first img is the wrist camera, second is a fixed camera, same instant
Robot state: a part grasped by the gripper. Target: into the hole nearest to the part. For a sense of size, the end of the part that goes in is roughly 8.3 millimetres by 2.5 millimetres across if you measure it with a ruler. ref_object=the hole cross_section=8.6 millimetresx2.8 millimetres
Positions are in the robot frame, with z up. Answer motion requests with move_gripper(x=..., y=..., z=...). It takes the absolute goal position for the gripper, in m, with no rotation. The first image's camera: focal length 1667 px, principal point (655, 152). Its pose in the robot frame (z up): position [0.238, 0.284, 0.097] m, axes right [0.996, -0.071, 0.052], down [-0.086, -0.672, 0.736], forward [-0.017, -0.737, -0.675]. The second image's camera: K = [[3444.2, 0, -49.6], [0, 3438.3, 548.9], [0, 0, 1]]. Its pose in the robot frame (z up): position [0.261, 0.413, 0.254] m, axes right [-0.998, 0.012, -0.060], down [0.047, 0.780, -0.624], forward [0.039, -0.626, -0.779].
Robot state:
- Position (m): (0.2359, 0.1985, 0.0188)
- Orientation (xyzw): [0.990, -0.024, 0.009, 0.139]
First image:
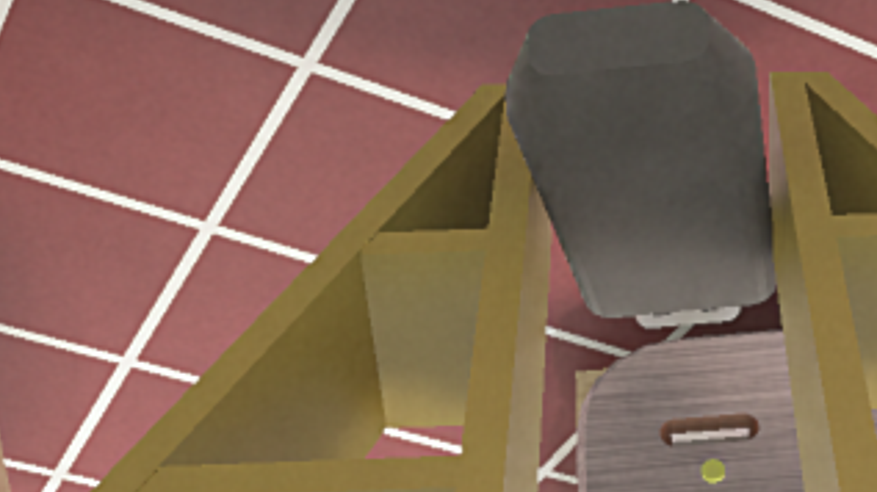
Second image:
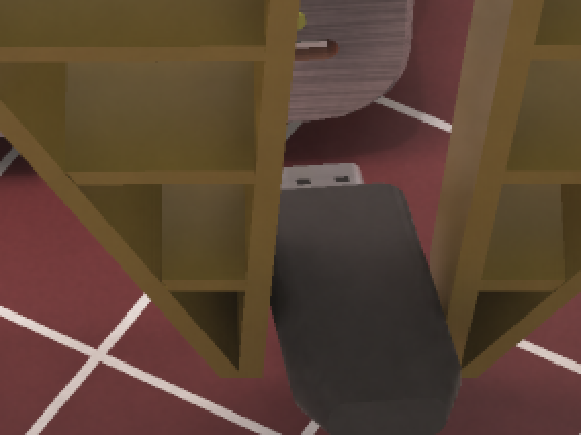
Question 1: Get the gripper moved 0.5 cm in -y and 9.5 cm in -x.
move_gripper(x=0.1409, y=0.1935, z=0.0188)
